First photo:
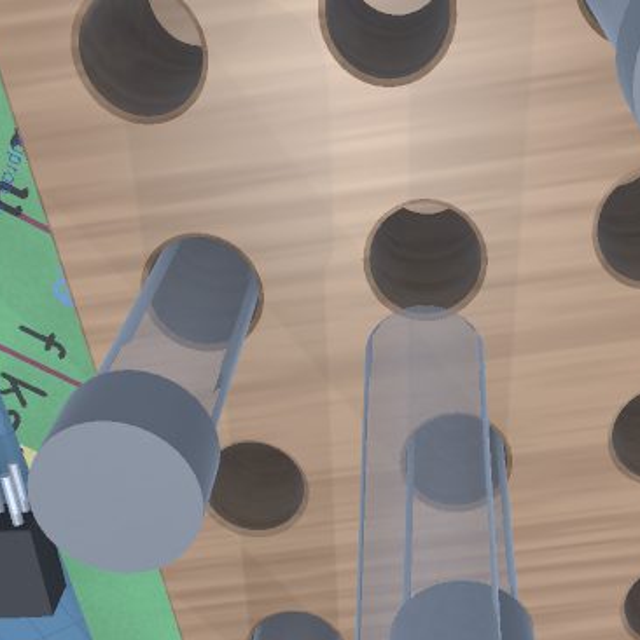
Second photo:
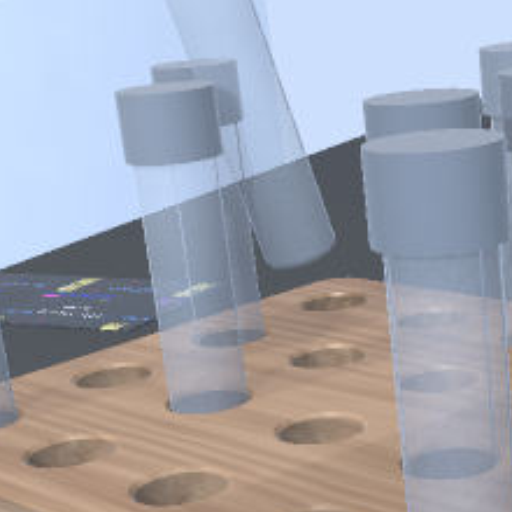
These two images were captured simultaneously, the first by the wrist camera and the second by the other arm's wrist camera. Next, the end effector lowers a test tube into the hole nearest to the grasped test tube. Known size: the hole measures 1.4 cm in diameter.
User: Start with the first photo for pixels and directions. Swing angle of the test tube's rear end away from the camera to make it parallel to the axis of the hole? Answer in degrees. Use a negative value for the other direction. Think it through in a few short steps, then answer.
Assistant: Tip at [424, 349]
30 mm back along its center line: [426, 545]
If it were straight, that would be at [422, 477]
The difference has a component of 73.6 px away from the camera
At about 9.14 px/mm, that's 73.6 / 9.14 = 8.1 mm
Its rear end leans asin(8.1 / 30) = 16° that way, so its tip points towards the camera
Answer: -16

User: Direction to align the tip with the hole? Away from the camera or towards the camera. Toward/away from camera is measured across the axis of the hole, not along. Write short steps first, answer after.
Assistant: The first photo: tip at [424, 349], hole at [425, 261]
The second photo: tip at [301, 252], hole at [327, 355]
Let g be the gap along the axis, d the offset away from the first photo's camera, and s the offset to the right in the first photo
s ≈ 0.1 mm
In the first photo it looks 9.5 mm out along the axis: 0.32 g + 0.95 d = 9.5
In the second photo it looks 18.8 mm out along the axis: 0.96 g - 0.15 d - 0.24 s = 18.8
Solving: g = 20.1 mm, d = 3.2 mm
Answer: towards
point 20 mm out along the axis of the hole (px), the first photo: [424, 322]
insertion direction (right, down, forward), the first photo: [0.00, -0.58, 0.82]
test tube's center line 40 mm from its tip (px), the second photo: [223, 38]
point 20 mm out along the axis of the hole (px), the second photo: [316, 250]
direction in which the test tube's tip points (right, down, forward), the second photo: [0.27, 0.82, 0.50]
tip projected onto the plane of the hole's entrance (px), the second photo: [314, 359]
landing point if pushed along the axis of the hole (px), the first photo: [425, 286]
